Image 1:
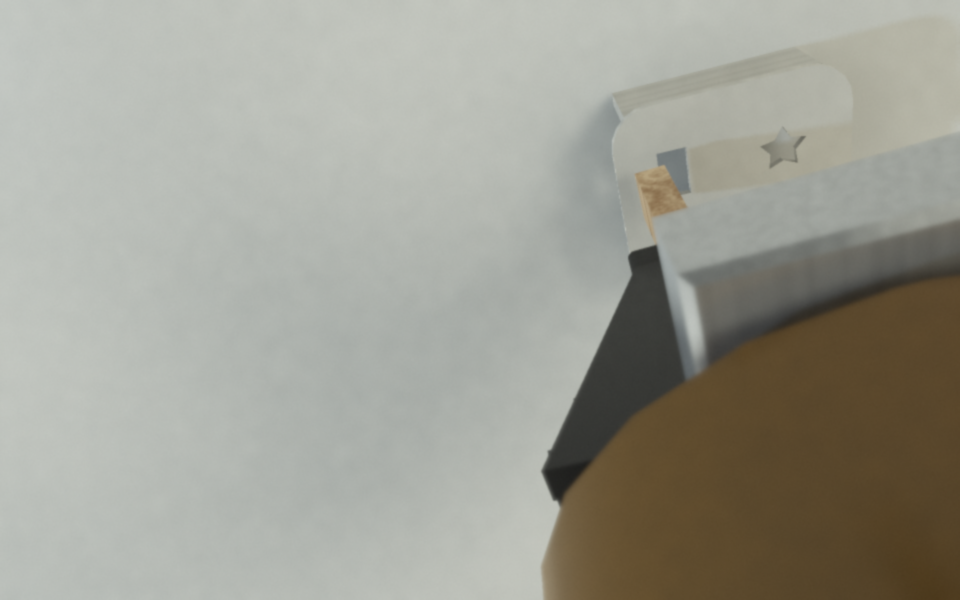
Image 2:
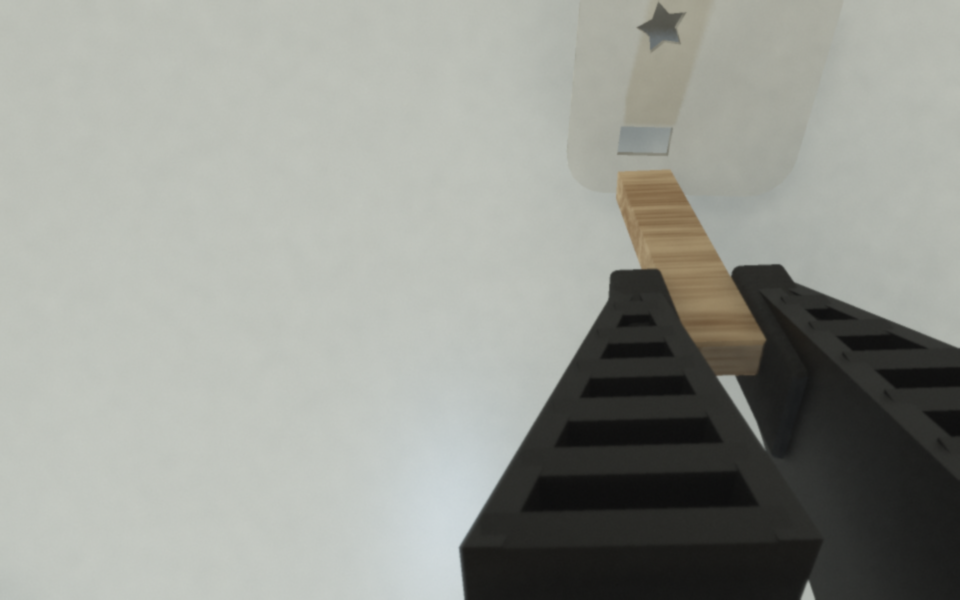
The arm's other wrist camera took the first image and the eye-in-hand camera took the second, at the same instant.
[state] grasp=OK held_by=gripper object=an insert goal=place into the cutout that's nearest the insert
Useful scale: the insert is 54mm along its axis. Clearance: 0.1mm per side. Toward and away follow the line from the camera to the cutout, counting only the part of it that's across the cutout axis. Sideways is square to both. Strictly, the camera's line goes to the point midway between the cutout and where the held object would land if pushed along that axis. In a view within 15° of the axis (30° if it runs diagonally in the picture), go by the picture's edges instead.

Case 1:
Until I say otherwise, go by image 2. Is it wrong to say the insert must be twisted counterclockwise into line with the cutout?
Yes
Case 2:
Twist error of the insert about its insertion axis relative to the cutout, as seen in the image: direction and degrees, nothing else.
counterclockwise 3°
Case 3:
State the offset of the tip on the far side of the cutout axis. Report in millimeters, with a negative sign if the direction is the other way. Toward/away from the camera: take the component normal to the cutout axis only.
4
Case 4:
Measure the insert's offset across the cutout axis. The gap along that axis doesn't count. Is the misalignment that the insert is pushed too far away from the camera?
Yes
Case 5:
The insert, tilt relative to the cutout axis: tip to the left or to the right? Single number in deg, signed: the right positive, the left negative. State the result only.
-2
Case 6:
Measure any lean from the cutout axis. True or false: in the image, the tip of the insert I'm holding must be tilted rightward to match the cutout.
True
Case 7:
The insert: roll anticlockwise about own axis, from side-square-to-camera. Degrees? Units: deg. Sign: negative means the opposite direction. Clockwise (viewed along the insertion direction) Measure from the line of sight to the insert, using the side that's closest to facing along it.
-26
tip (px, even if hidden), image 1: (653, 191)
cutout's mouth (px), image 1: (674, 173)
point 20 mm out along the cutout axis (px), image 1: (698, 216)
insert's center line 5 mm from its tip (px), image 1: (658, 202)
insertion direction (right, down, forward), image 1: [0.03, -0.54, 0.84]
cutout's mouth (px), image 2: (644, 141)
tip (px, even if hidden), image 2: (642, 183)
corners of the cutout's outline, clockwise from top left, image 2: (620, 126), (673, 127), (668, 156), (617, 154)
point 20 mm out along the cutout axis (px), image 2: (663, 185)
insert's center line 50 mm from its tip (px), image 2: (715, 343)
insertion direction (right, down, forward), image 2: [0.04, -0.57, 0.82]
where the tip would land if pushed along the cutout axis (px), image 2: (636, 167)
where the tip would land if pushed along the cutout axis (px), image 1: (646, 176)
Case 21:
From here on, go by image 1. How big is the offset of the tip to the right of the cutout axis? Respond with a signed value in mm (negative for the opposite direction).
-5
